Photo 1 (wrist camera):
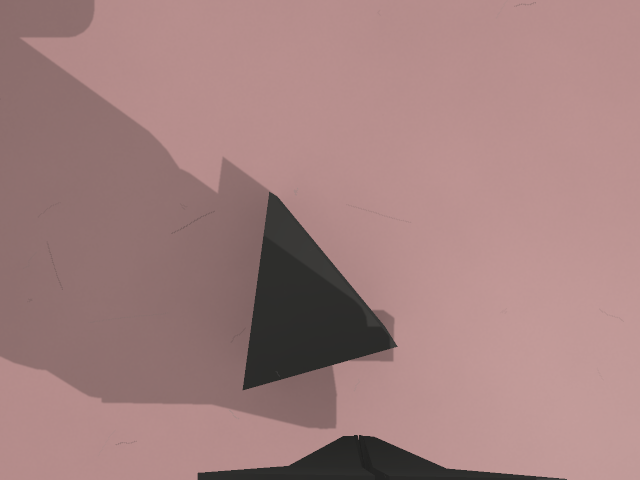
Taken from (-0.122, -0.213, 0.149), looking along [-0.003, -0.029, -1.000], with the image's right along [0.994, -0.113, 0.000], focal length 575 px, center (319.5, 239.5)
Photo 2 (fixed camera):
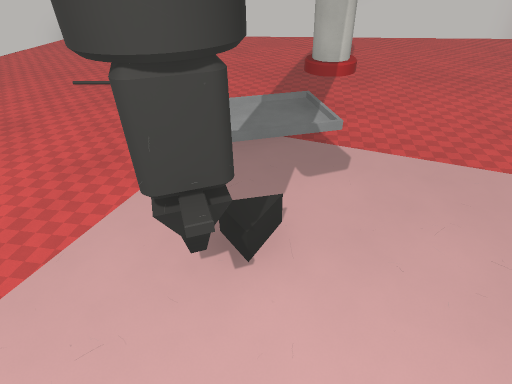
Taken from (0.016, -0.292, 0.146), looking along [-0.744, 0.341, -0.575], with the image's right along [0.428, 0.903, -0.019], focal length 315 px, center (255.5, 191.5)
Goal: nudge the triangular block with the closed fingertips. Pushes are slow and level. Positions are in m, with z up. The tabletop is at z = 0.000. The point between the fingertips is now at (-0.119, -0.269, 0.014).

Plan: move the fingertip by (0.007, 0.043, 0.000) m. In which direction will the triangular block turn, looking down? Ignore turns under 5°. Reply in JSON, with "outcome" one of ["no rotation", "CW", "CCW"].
{"outcome": "CCW"}

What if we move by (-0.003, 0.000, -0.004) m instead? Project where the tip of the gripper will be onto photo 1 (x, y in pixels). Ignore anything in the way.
(343, 449)

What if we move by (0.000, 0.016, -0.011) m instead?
(348, 374)
